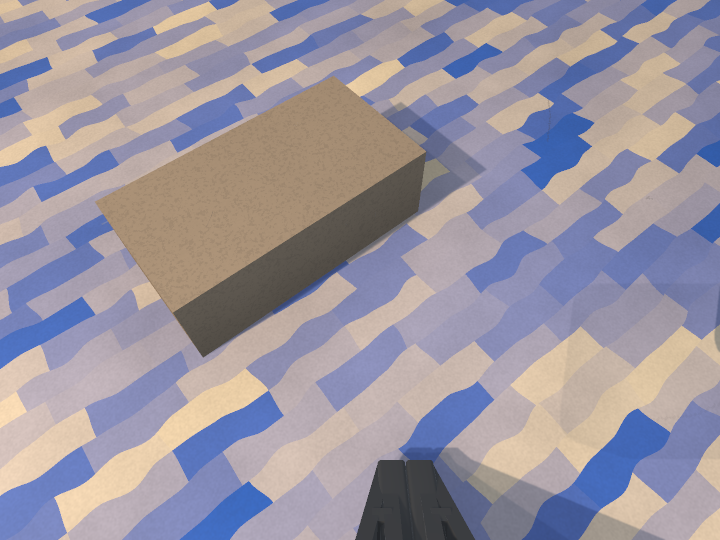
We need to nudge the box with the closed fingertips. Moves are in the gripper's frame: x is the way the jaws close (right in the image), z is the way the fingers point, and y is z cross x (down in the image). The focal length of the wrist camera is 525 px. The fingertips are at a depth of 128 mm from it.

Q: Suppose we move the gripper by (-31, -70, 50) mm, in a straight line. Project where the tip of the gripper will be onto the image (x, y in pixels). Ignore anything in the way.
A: (287, 148)

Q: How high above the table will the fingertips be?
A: 33 mm

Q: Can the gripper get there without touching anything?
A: No.
